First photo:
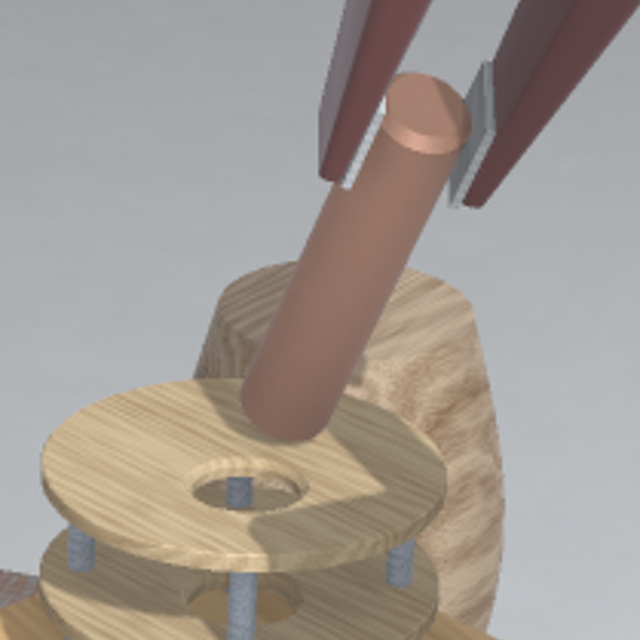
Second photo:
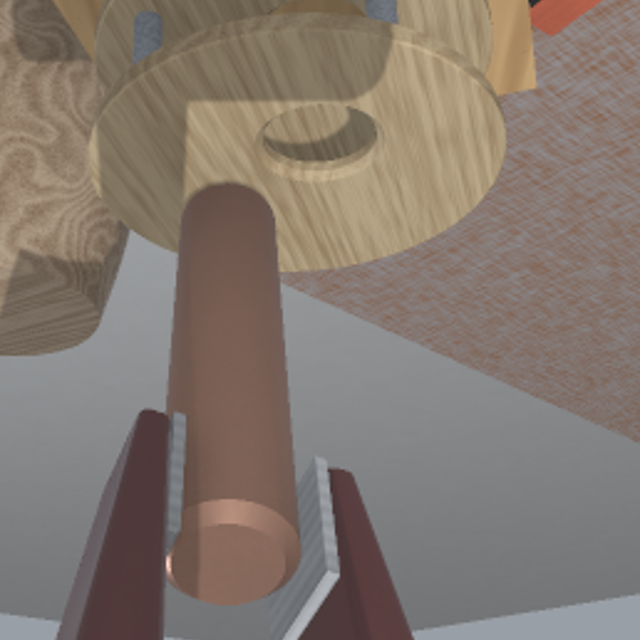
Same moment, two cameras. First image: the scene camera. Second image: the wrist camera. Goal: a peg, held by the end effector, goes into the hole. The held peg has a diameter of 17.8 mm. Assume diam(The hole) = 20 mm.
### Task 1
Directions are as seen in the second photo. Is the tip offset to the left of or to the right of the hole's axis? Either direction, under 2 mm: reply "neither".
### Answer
left
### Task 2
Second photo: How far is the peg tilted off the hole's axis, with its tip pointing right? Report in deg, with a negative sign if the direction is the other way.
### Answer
-1
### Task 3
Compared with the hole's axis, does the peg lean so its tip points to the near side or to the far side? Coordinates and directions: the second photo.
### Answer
far side
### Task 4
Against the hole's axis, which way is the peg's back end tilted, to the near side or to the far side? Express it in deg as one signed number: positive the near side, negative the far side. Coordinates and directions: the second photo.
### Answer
31
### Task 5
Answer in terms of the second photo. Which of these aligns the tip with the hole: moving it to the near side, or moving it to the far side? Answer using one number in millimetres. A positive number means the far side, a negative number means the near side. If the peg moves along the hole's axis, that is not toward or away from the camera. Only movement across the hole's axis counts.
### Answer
-16.6
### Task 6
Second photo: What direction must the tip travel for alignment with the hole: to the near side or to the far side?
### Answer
near side
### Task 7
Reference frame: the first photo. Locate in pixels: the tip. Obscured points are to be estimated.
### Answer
(282, 408)
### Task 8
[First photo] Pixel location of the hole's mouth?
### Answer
(246, 484)
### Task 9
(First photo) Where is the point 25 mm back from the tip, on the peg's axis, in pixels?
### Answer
(320, 329)
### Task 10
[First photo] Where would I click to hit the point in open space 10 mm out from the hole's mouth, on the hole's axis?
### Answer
(248, 434)
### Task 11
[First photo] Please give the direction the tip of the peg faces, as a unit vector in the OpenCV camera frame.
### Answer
[-0.27, 0.58, 0.77]
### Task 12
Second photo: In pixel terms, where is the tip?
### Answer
(228, 222)
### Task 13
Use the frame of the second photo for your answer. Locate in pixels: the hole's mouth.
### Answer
(319, 145)
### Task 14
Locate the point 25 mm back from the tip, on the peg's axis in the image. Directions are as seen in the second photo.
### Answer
(227, 290)
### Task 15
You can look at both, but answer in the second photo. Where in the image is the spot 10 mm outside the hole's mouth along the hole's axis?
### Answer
(321, 193)
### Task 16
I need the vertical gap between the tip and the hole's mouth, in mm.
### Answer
4.9
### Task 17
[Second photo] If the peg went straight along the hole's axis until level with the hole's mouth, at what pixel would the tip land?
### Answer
(227, 199)
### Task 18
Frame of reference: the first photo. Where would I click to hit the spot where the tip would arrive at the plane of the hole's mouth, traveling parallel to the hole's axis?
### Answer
(281, 432)
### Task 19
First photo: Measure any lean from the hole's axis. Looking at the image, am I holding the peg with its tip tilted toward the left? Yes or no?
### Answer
Yes
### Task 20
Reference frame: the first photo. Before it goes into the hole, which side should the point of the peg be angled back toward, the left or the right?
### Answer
It should be angled back toward the right.
